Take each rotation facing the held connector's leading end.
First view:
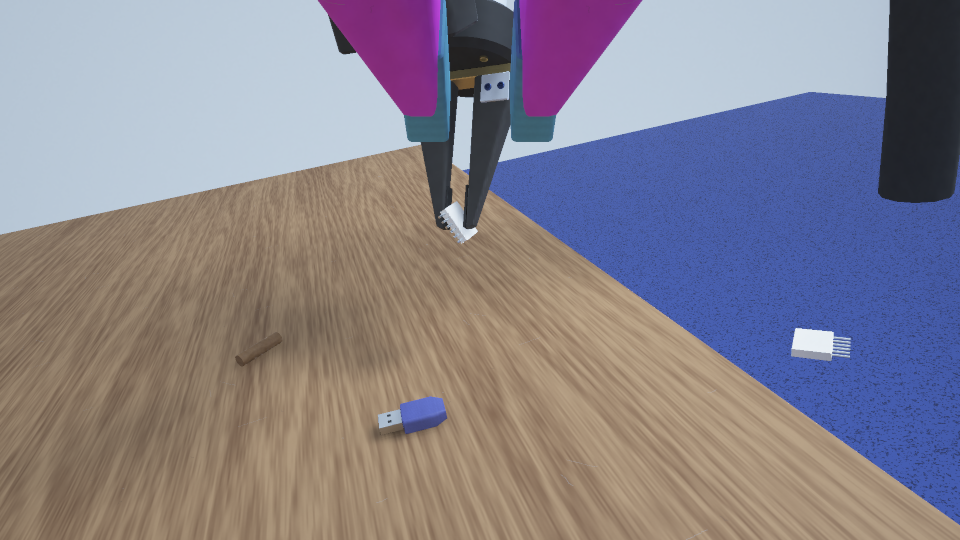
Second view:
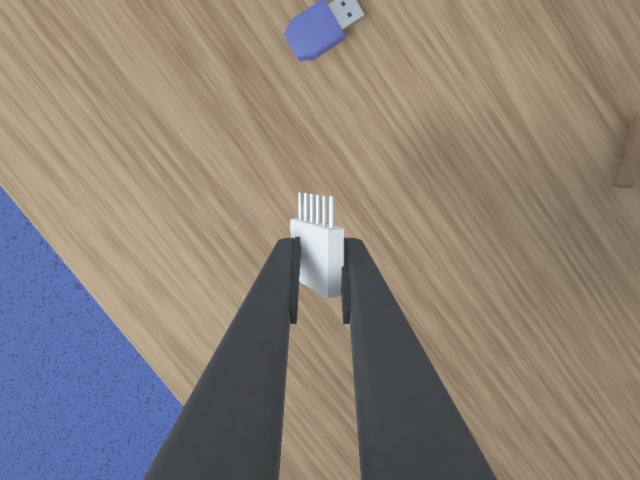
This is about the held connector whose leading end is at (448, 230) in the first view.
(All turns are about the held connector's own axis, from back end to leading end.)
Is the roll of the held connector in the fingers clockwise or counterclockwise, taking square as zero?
counterclockwise
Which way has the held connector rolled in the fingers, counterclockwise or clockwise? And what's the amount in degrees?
29° counterclockwise
